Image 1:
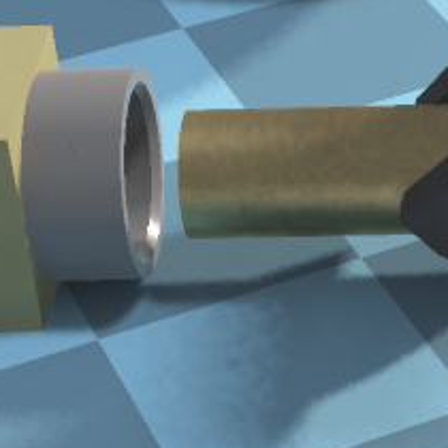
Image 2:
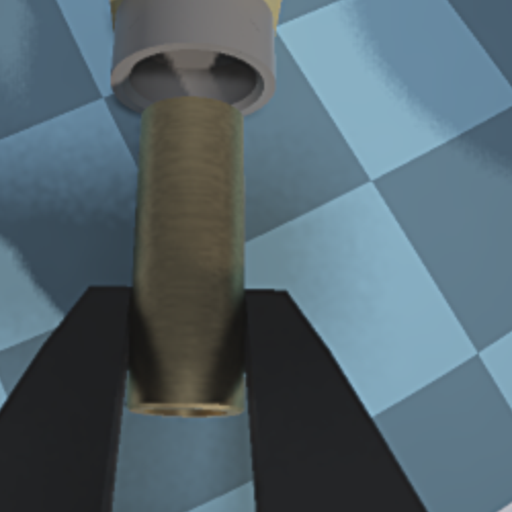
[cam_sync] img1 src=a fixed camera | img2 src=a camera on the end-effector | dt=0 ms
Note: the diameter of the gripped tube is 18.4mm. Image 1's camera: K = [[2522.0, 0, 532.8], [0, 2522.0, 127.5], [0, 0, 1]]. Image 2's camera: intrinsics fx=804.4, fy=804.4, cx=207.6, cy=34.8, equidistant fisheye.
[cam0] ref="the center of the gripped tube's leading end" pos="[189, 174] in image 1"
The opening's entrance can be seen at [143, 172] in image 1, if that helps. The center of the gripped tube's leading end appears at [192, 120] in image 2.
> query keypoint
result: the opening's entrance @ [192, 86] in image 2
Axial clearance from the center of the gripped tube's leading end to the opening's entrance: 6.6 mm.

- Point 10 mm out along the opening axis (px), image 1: [213, 170]
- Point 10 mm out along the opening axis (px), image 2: [191, 136]
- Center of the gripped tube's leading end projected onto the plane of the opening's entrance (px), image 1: [144, 175]
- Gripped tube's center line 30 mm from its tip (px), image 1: [400, 169]
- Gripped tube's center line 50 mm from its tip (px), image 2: [185, 404]
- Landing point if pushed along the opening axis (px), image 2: [193, 88]
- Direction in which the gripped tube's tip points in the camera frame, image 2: [0.01, -0.85, 0.53]

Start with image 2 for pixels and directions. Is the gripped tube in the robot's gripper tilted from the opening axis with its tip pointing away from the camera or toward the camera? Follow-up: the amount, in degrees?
Toward, 0.7°
